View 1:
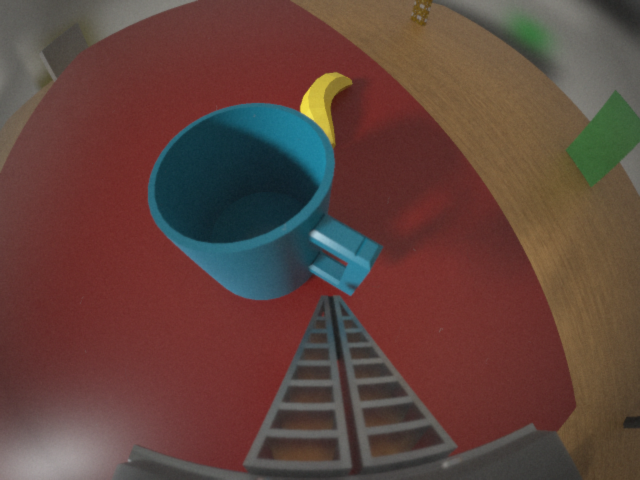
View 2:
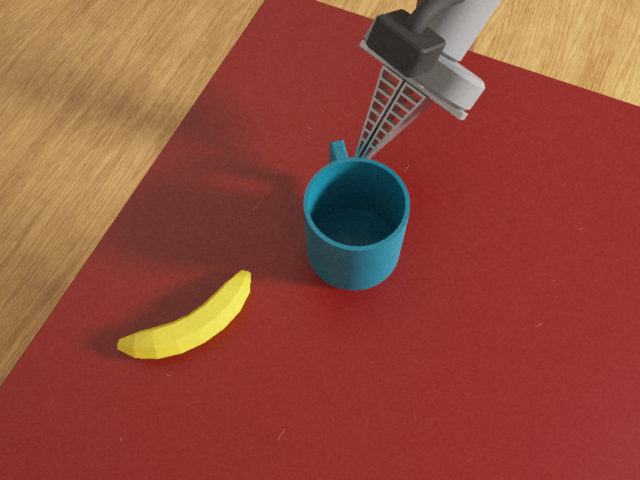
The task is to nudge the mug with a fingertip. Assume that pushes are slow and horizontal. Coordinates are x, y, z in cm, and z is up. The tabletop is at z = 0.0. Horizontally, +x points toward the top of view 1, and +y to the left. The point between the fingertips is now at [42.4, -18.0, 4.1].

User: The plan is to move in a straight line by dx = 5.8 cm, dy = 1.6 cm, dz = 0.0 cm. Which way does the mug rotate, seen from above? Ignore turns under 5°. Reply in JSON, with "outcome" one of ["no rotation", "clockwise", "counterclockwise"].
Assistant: {"outcome": "counterclockwise"}

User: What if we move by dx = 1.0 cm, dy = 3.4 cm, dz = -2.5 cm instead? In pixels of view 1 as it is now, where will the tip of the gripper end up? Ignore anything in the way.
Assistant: [265, 290]
